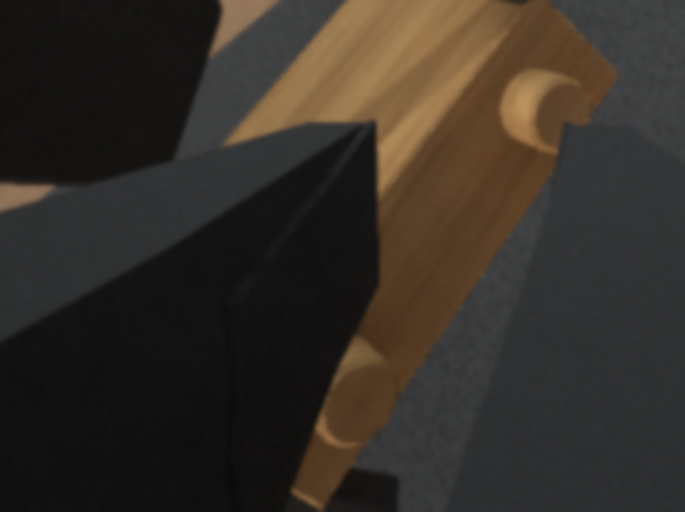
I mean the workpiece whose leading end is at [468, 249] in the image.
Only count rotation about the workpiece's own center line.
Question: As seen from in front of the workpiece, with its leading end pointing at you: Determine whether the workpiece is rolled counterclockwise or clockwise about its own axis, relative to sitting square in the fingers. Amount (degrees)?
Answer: clockwise, 27 deg

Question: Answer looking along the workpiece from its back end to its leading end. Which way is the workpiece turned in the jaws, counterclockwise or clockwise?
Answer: counterclockwise
